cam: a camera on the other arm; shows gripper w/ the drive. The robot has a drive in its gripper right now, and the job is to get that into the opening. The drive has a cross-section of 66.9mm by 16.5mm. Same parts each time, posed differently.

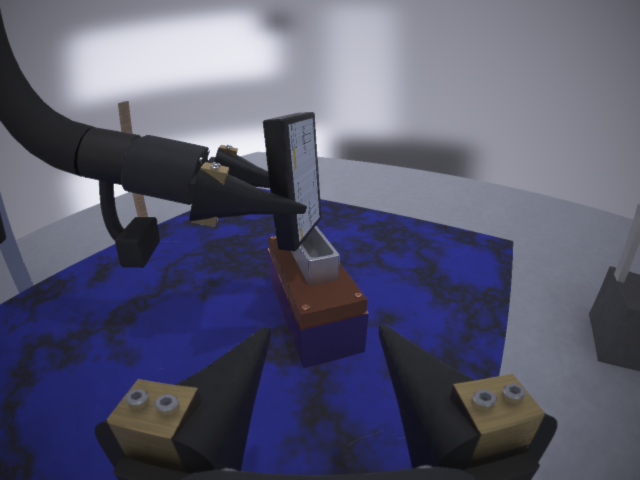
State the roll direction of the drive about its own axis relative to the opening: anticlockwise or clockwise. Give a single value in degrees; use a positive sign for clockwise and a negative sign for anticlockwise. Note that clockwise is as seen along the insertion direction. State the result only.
36

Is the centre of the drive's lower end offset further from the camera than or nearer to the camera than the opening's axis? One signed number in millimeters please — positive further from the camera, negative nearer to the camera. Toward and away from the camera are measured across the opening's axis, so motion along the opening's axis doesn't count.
-3.9

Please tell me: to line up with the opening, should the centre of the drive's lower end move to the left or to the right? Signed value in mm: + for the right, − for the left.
7.3

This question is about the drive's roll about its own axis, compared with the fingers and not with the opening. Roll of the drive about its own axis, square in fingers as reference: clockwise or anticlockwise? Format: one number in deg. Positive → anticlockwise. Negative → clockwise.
-28

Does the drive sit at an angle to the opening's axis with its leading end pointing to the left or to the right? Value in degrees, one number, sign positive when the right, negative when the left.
2
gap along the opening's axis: 6.8 mm

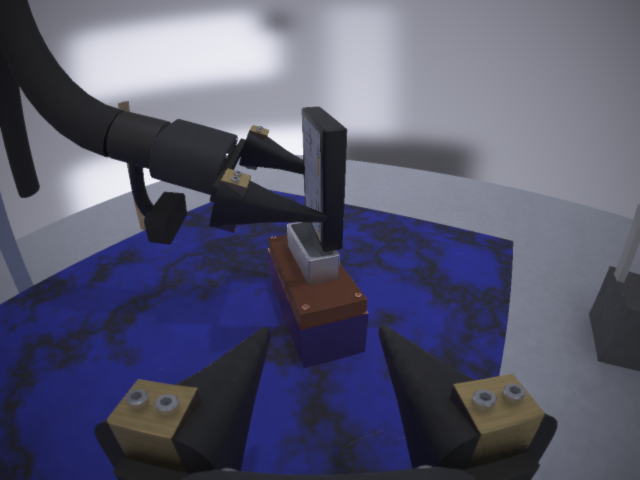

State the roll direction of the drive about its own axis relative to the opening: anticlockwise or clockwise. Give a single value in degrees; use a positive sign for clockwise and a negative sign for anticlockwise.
3

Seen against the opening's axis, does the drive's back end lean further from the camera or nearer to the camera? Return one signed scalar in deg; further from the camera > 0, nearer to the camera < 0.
-11

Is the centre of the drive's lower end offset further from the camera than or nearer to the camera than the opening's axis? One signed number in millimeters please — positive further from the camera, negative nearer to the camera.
2.4

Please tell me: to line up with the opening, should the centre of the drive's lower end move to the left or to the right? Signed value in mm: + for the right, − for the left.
-10.7

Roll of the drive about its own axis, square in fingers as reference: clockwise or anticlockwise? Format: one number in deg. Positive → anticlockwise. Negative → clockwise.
14

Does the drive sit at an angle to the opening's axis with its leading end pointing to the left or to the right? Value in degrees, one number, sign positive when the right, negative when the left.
-1
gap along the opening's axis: 7.8 mm

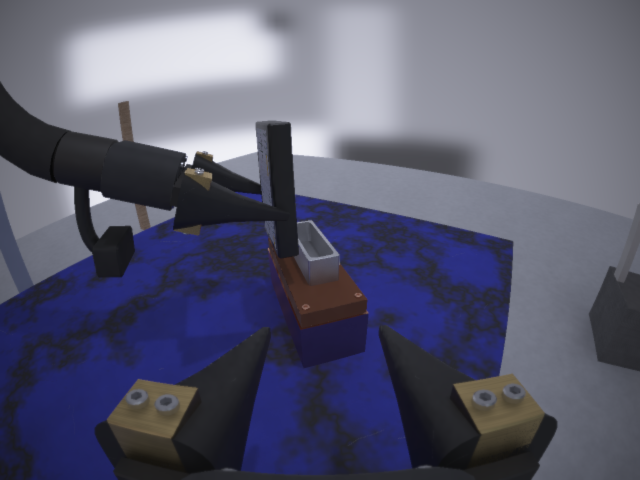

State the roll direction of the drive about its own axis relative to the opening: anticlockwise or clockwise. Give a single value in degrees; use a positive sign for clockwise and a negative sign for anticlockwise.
-1

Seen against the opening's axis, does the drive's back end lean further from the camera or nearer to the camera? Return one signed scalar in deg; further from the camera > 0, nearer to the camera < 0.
2

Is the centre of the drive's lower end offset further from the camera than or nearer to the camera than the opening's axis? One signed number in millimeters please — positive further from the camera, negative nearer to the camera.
-8.2

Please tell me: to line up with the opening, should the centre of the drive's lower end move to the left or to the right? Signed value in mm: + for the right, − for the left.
26.1

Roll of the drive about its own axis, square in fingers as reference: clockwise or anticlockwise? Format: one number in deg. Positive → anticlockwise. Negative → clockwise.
1

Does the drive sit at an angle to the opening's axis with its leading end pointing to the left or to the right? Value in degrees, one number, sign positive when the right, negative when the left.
1
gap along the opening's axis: 2.7 mm

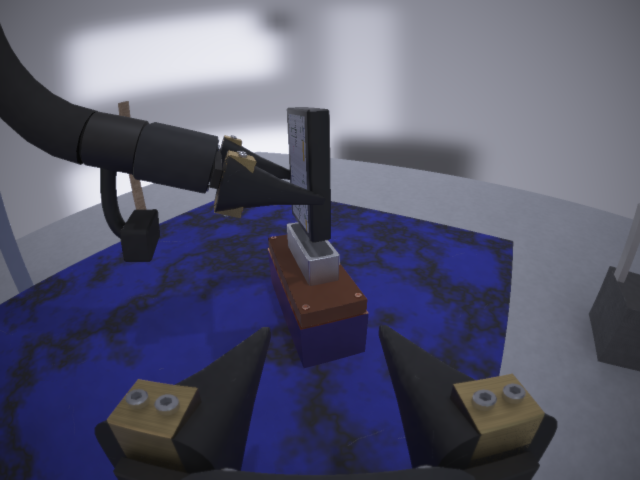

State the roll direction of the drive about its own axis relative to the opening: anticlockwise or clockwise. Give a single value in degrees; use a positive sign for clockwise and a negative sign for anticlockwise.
0

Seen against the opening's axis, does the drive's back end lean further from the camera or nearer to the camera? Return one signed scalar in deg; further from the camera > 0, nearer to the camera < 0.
0

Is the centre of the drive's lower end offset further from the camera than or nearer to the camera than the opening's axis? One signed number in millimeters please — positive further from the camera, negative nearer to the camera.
0.0

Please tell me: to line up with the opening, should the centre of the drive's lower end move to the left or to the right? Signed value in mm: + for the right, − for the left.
0.0

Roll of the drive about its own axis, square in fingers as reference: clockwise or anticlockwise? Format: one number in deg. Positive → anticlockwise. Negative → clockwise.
0

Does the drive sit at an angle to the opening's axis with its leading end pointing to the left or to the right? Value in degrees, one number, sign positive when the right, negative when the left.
0
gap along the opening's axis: 11.7 mm

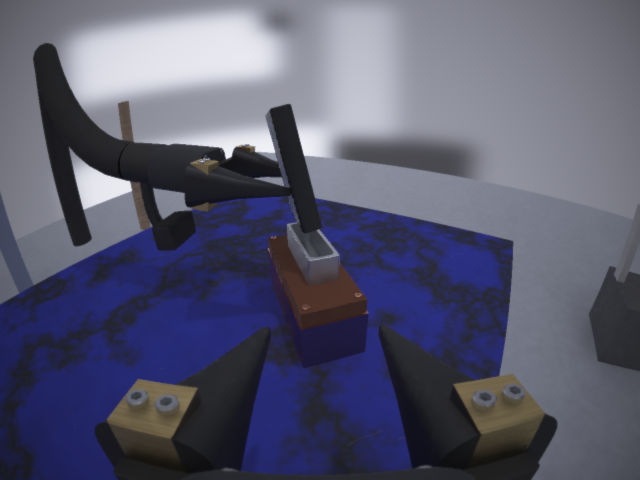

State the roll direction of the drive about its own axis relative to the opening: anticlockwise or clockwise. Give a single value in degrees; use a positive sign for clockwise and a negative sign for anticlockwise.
5

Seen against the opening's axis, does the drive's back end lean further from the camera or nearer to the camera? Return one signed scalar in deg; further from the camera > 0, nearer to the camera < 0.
5

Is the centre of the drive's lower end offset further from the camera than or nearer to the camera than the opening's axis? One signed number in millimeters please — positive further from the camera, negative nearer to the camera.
7.4

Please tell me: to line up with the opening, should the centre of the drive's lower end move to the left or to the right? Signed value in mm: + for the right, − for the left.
3.2

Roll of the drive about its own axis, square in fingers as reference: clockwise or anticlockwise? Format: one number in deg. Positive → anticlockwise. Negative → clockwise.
21

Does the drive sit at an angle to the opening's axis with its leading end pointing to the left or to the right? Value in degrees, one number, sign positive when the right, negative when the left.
12
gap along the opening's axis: 13.6 mm

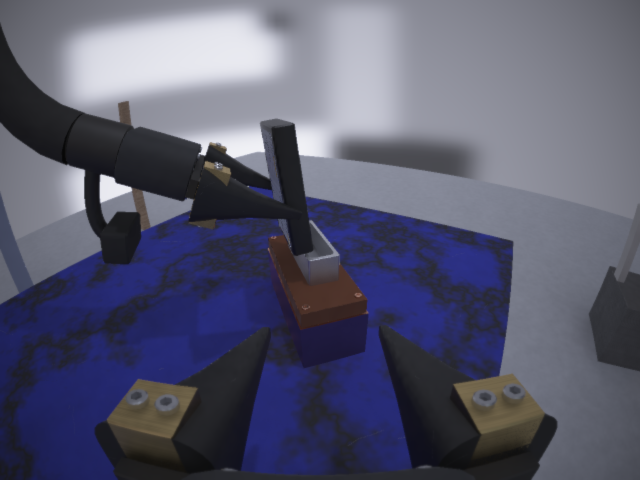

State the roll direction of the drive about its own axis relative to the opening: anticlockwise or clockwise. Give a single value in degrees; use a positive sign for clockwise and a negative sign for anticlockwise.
1

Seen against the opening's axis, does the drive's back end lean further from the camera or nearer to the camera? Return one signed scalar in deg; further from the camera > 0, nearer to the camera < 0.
-1

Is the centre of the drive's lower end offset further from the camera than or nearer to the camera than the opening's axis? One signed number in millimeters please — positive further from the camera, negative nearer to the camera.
-3.2

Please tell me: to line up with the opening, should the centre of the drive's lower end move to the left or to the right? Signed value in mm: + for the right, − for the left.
13.7

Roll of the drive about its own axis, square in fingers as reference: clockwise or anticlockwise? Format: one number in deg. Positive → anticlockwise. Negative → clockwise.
0

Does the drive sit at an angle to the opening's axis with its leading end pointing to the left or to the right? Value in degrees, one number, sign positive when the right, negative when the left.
6
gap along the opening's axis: 2.8 mm

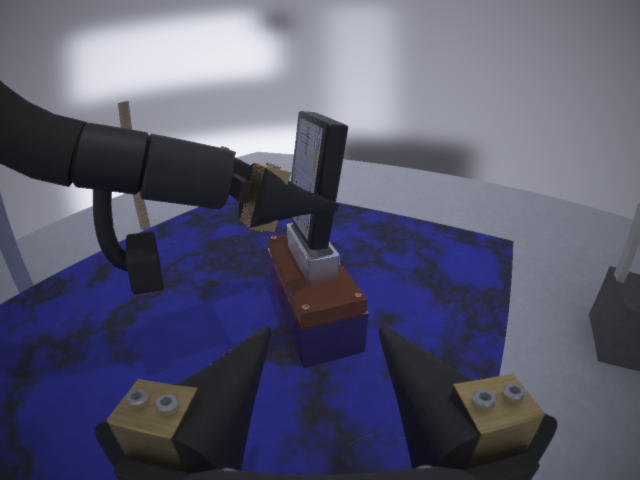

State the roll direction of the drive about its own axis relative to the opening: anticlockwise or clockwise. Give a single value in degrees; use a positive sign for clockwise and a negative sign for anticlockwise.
-3

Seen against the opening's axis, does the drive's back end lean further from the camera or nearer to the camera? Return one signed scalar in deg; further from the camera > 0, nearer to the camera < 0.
-3

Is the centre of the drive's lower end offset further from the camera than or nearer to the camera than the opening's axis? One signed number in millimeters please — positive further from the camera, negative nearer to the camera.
3.5

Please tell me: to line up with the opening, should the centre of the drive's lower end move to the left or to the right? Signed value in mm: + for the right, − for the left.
3.5

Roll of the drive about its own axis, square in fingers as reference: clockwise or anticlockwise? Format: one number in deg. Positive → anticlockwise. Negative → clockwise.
-11

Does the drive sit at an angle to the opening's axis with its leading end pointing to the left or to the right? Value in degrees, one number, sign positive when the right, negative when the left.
-9
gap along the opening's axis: 5.6 mm

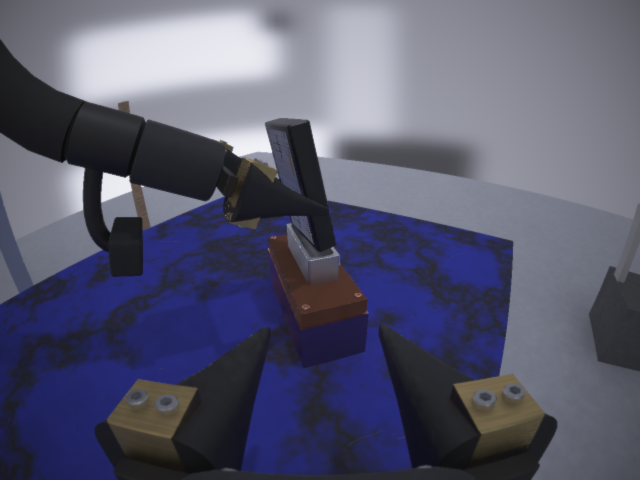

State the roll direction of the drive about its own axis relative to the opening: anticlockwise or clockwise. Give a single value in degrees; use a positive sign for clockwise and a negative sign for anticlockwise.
-5

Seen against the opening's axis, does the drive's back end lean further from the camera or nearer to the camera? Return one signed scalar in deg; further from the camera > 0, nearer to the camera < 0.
-3

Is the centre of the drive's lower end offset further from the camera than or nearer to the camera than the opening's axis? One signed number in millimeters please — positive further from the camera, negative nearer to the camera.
-2.5

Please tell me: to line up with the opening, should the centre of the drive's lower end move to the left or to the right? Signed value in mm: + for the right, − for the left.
-1.9

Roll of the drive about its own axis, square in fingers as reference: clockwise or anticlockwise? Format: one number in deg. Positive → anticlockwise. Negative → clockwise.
-5

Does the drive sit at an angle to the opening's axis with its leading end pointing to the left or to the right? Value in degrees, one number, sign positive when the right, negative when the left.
11
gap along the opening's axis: 4.6 mm
